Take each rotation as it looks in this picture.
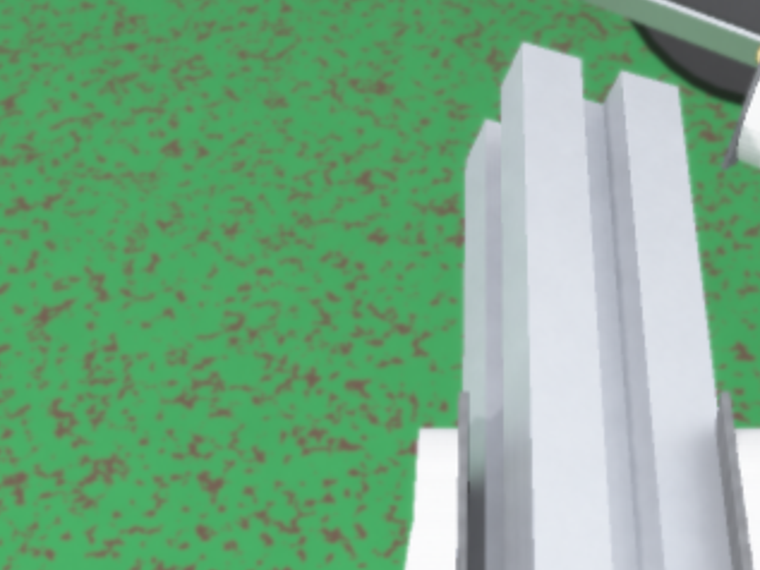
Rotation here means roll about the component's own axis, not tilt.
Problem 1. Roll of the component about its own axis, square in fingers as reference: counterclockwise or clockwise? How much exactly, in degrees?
20° clockwise
